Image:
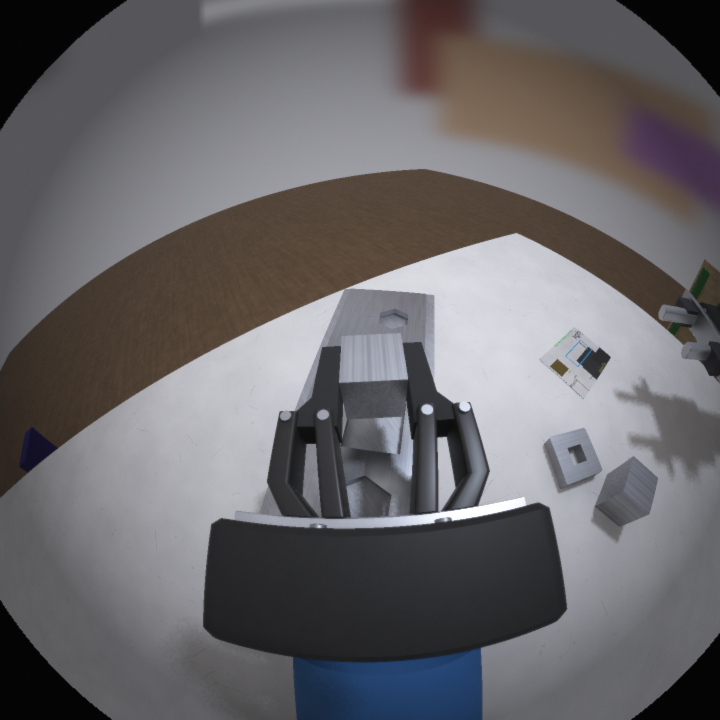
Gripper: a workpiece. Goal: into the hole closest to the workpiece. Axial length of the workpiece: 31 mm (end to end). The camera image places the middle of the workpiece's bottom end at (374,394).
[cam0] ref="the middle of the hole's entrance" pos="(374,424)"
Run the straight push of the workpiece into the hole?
No. Turn the workpiece 11° clockwise, as seen from its tail end. Shift the workpiece 3 mm toward the camera. Then slide it straight in.

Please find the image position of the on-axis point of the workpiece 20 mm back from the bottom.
(373,371)

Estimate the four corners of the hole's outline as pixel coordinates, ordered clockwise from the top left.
(352,397), (406,404), (400,454), (340,446)

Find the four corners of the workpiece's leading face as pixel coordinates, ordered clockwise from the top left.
(347,375), (398,372), (404,416), (346,419)

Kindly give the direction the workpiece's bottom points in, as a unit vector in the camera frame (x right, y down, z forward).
[0.04, 0.66, 0.75]

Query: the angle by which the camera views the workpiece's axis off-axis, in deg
35°

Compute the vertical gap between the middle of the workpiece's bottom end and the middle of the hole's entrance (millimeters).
27 mm

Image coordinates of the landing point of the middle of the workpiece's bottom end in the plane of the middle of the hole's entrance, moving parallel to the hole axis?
(375,420)

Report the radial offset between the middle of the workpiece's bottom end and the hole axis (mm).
3 mm
